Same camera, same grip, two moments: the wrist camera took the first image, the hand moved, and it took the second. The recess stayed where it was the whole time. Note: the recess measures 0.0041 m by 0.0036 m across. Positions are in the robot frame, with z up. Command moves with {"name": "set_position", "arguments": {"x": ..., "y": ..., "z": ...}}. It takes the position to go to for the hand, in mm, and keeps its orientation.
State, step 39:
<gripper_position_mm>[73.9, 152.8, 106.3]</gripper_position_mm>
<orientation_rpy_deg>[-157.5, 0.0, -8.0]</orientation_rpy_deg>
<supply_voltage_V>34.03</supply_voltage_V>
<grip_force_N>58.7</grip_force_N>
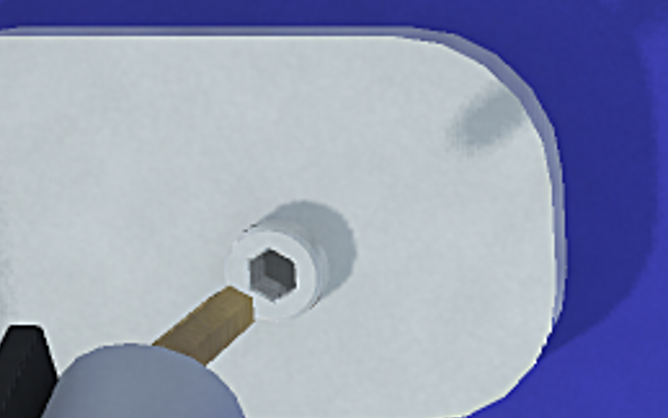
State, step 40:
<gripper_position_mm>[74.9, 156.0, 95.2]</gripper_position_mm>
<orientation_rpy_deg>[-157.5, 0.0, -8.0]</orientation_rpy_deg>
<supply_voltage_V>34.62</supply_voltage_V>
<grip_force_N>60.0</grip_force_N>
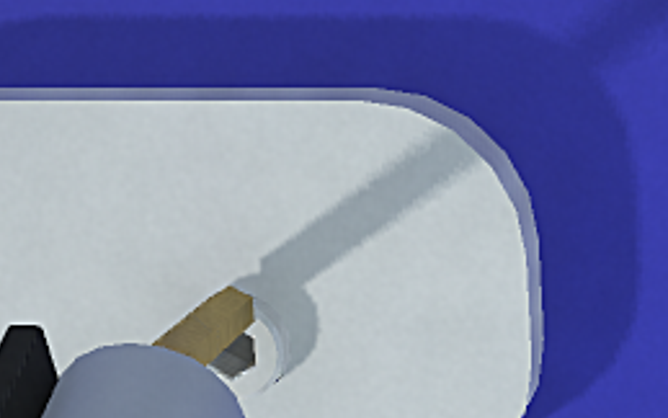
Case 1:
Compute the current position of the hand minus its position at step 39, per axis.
[1.0, 3.2, -11.1]

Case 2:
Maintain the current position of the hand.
{"name": "set_position", "arguments": {"x": 74.9, "y": 156.0, "z": 95.2}}
